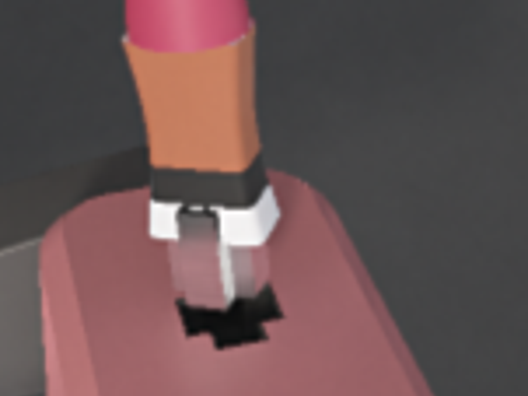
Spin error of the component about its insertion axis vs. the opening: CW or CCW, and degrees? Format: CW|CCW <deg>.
CW 35
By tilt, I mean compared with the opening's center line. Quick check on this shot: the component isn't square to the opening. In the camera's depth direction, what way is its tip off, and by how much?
Toward the camera, 9°
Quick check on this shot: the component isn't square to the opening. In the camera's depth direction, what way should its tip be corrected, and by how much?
Away from the camera, 9°
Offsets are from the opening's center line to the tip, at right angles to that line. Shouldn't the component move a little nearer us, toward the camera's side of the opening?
Yes
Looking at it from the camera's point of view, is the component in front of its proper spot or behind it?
behind
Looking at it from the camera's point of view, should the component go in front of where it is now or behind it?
front
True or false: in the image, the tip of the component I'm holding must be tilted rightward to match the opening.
False
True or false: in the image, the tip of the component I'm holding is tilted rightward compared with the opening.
True
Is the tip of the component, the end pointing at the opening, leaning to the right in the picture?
Yes
